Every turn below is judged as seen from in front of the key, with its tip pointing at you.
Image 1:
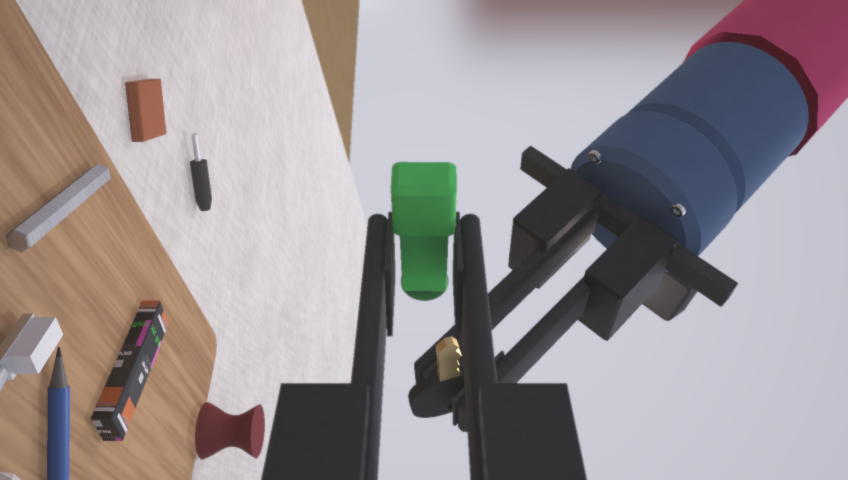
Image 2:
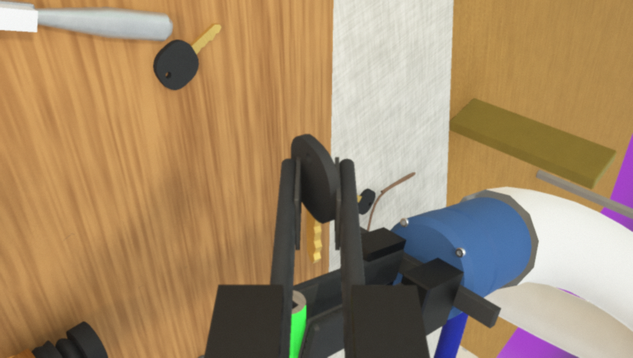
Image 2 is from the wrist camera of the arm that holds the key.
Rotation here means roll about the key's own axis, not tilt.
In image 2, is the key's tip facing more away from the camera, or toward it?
Away
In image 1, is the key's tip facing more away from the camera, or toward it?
Toward
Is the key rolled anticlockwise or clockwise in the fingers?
Clockwise
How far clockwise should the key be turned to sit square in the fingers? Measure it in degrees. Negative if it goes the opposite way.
-29
